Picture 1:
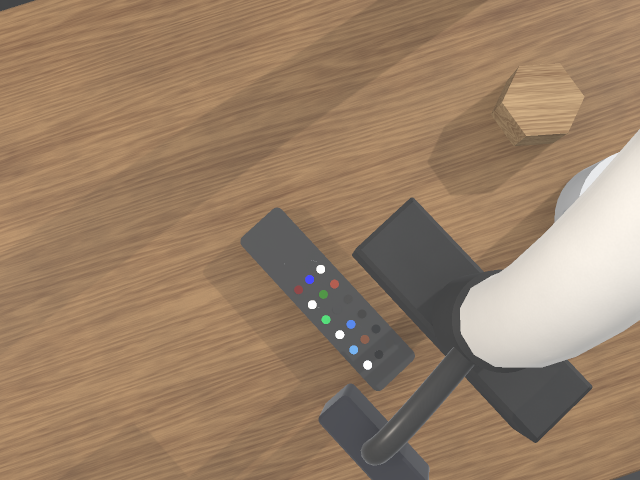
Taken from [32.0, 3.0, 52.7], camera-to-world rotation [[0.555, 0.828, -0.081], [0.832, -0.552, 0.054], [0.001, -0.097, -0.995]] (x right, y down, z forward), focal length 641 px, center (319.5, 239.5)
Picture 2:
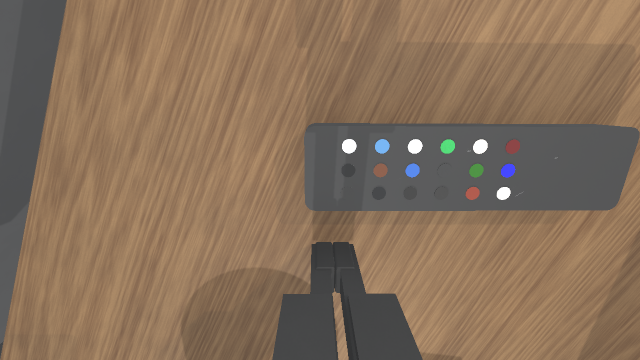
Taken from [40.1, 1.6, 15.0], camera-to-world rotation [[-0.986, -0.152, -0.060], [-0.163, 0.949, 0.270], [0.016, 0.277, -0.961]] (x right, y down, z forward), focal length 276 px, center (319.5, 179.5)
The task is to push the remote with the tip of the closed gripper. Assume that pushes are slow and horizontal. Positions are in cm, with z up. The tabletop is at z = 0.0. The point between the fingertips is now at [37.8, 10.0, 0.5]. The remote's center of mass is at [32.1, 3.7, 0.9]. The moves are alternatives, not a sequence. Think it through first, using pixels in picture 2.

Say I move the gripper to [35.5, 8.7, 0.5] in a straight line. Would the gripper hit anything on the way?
Path of the gripper's tip: [332, 253] to [374, 239]
Height above the table: 0.5 cm to 0.5 cm
Nothing is in the way.
Answer: No

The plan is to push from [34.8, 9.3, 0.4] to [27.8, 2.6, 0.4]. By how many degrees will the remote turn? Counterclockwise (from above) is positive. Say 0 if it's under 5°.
Center of mass: [459, 166]
Path: [382, 247] to [535, 158]
Looking along the push, its line passes 2.1 cm right of the center of mass.
Pushing on the right turns it counterclockwise.
Answer: 15

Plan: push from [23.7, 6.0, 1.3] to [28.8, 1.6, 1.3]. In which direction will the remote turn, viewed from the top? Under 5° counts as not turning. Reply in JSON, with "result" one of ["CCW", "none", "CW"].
Center of mass: [459, 166]
Path: [595, 231] to [538, 139]
Looking along the push, its line passes 3.7 cm right of the center of mass.
Pushing on the right turns it counterclockwise.
Answer: {"result": "CCW"}

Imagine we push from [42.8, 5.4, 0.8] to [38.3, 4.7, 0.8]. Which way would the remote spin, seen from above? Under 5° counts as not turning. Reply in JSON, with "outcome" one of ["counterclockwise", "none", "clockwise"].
Center of mass: [459, 166]
Path: [252, 166] to [340, 166]
The line of the push goes through the center of mass.
That leaves almost no lever to turn it.
Answer: {"outcome": "none"}

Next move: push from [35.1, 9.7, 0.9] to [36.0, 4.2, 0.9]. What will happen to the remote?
Center of mass: [459, 166]
Path: [378, 258] to [385, 164]
Looking along the push, its line passes 3.9 cm left of the center of mass.
Pushing on the left turns it clockwise.
Answer: It slides, and turns clockwise by about 20° (seen from above).
